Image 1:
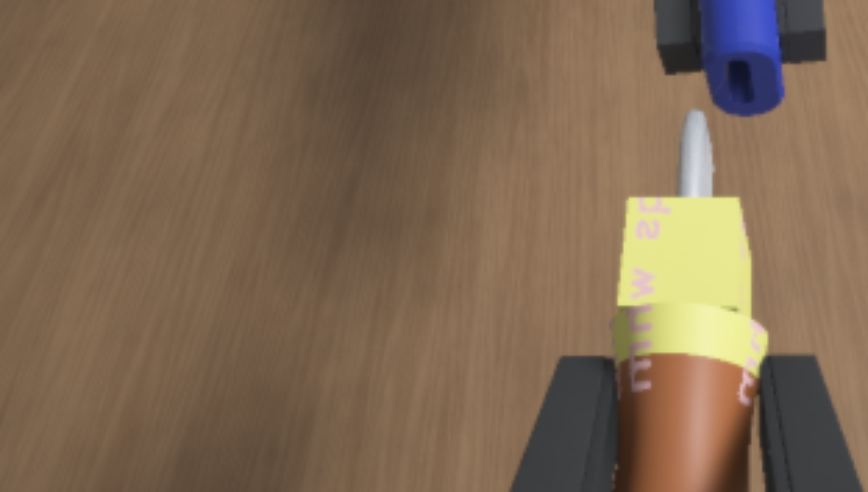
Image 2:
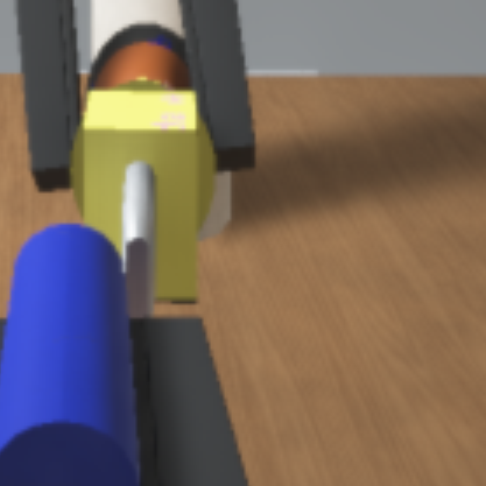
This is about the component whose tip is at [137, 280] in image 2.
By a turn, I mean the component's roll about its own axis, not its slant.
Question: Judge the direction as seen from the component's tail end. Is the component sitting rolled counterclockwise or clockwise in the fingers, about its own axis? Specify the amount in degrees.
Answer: 6° counterclockwise
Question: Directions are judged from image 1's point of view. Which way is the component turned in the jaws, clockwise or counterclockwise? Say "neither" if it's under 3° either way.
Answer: counterclockwise
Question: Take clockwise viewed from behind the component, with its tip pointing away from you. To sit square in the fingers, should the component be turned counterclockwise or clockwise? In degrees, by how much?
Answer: 6° clockwise
